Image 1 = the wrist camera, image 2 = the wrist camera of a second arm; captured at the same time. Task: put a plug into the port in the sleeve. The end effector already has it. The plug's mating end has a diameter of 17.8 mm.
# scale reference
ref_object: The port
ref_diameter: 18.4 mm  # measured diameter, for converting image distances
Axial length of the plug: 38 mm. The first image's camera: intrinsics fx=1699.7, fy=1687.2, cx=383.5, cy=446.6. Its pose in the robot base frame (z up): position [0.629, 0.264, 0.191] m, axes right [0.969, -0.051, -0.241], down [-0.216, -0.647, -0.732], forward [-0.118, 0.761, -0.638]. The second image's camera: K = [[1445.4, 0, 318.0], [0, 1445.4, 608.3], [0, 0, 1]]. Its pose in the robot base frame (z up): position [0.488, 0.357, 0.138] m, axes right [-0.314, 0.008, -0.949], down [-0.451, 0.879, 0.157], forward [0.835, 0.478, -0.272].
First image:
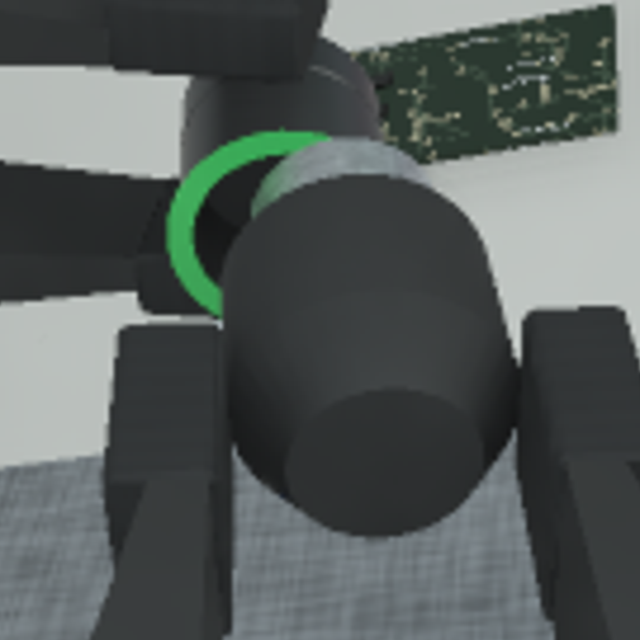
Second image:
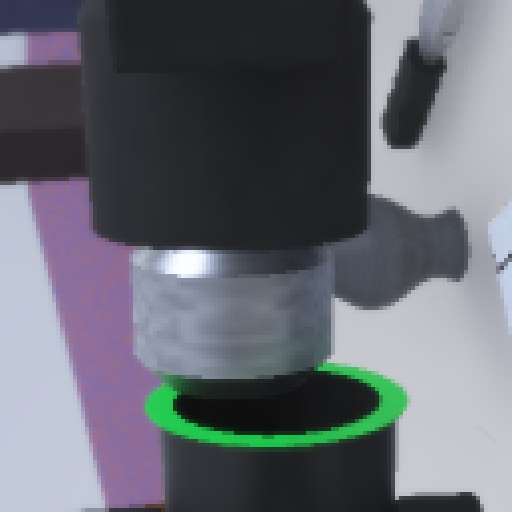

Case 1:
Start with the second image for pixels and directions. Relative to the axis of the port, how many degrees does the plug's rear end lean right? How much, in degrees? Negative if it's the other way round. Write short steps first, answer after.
Tip at [235, 379]
20 mm back along its center line: [229, 152]
If it were straight, that would be at [225, 154]
The difference has a component of 3.7 px right
At about 11.71 px/mm, that's 3.7 / 11.71 = 0.3 mm
Its rear end leans asin(0.3 / 20) = 1° that way, so its tip points left
=> +1
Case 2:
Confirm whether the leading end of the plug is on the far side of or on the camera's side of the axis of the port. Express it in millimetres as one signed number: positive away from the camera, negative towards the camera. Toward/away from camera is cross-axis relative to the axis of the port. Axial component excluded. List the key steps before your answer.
The second image: tip at [235, 379], port at [277, 400]
The first image: tip at [342, 204], port at [288, 236]
Let g be the gap along the axis, d the offset away from the second image's camera, and s the offset to the right in the second image
s ≈ -3.7 mm
In the second image it looks 2.0 mm out along the axis: 0.95 g + 0.32 d = 2.0
In the first image it looks 5.4 mm across the axis (right is positive): 1.0 d - 0.04 s = 5.4
Solving: g = 0.3 mm, d = 5.3 mm
=> +5.3
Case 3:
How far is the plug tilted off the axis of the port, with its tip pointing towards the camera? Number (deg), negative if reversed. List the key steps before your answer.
If it were straight, the plug would be seen about 72° from end-on
It's seen about 74° from end-on
Its rear end leans 74 - 72 = 2° away from the camera, so its tip points towards the camera
=> +2
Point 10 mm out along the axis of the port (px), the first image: [291, 295]
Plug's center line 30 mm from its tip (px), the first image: [374, 402]
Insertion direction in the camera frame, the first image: [-0.08, -0.64, 0.76]
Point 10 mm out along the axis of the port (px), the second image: [273, 288]
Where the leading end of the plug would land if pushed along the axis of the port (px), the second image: [235, 383]
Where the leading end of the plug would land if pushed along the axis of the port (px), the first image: [342, 202]
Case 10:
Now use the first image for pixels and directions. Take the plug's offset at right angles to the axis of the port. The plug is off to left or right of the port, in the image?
Right
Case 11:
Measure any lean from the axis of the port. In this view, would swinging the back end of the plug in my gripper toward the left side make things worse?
No
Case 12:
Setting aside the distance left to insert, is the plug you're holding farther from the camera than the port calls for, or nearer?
Nearer
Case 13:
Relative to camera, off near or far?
Near
